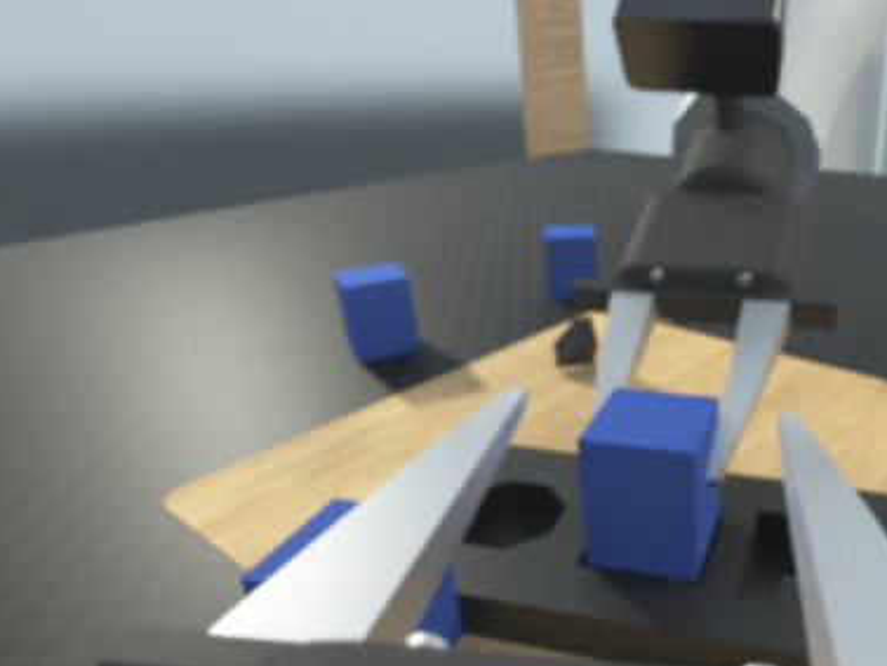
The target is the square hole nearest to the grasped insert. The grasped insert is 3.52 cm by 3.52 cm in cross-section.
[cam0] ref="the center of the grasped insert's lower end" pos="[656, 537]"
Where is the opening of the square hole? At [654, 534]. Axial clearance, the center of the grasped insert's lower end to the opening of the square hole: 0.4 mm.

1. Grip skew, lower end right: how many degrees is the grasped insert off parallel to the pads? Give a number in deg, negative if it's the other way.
0
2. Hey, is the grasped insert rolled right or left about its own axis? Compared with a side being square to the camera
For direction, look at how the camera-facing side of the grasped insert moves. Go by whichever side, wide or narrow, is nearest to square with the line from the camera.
left
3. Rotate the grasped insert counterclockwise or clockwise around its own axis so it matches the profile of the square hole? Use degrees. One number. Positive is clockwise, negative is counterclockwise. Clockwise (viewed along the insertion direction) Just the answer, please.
0
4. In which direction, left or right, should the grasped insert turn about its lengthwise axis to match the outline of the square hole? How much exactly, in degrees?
0°
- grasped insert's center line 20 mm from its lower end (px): [654, 486]
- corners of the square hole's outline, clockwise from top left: [617, 494], [723, 509], [699, 583], [578, 563]
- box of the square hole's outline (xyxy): [578, 494, 723, 583]
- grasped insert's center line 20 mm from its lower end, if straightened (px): [654, 486]
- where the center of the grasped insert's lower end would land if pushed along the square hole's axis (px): [656, 538]
